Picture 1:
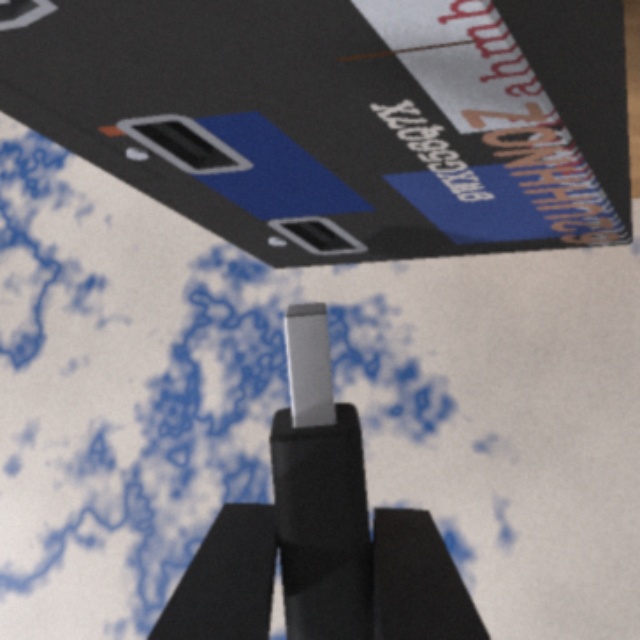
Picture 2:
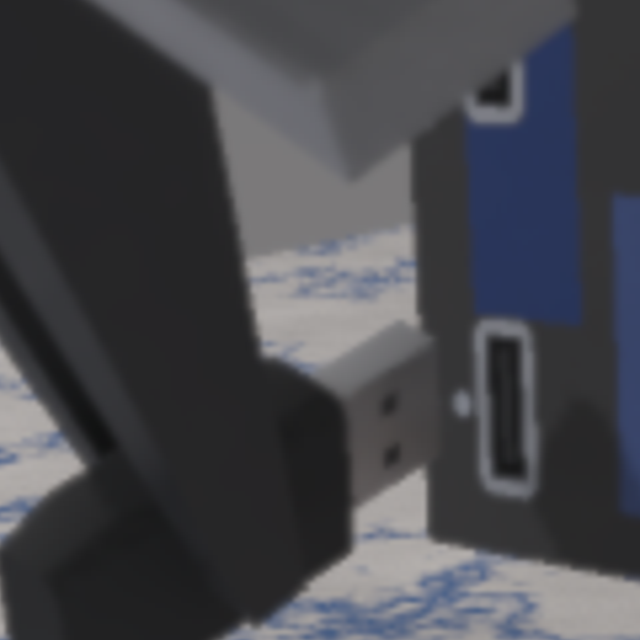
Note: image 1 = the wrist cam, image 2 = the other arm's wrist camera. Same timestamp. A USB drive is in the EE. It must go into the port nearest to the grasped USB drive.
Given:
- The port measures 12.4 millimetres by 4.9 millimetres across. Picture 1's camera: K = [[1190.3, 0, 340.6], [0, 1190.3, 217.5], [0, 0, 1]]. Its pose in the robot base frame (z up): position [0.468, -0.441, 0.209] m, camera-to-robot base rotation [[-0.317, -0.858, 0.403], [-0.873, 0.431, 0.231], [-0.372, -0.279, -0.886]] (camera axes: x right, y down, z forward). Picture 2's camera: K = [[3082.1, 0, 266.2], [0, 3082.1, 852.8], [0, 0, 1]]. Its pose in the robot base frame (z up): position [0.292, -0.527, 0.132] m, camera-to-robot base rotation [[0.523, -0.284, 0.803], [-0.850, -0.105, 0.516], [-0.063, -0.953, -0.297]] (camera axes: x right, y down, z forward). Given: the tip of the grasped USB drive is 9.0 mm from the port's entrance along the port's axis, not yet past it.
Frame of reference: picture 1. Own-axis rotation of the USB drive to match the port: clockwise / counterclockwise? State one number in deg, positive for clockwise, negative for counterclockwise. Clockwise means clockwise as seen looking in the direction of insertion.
-23

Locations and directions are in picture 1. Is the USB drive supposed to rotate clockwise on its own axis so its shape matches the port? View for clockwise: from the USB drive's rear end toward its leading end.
no

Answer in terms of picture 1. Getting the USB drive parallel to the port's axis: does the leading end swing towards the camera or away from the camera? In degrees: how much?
away, 18°

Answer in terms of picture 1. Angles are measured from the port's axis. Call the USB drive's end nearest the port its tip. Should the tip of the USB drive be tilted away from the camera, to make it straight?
Yes

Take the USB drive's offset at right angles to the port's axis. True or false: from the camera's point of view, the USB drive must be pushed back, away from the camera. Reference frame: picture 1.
True

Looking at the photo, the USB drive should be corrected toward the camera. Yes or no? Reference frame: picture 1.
No

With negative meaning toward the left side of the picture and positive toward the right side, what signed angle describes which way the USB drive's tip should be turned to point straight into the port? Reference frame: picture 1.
+7°

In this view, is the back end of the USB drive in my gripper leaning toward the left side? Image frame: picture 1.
No
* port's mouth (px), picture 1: (319, 236)
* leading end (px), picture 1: (305, 308)
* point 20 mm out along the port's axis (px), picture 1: (312, 413)
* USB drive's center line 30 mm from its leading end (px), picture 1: (329, 581)
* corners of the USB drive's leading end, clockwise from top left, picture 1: (286, 305), (325, 301), (326, 311), (283, 315)
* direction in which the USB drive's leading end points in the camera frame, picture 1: [-0.09, -1.00, -0.02]
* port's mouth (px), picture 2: (506, 408)
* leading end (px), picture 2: (421, 386)
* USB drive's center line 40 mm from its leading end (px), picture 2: (45, 625)
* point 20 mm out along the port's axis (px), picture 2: (317, 444)
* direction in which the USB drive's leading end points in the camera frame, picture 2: [0.74, -0.52, 0.42]
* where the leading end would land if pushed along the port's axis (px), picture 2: (504, 371)
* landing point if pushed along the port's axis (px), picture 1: (308, 229)
